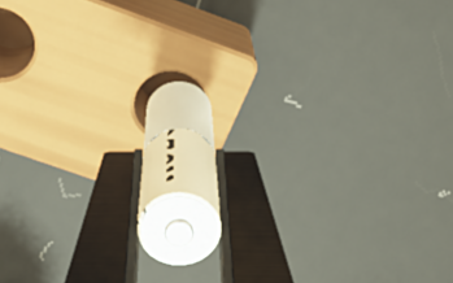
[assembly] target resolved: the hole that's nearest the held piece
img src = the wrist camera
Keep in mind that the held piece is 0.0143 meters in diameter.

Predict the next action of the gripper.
Shift the held piece 2.0 mm left and 3.4 mm farther from the camera. Then push it straight in.

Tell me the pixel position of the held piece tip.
[179, 110]

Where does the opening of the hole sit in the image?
[170, 106]

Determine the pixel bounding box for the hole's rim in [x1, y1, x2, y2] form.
[133, 72, 207, 140]

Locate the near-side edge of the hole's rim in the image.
[170, 72]

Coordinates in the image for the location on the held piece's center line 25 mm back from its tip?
[179, 162]

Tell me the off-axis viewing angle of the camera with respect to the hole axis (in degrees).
23.8

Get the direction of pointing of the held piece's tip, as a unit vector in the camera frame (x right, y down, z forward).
[0.00, -0.38, 0.93]

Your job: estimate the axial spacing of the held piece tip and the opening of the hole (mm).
9.8

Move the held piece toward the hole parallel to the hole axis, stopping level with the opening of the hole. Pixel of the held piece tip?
[179, 93]
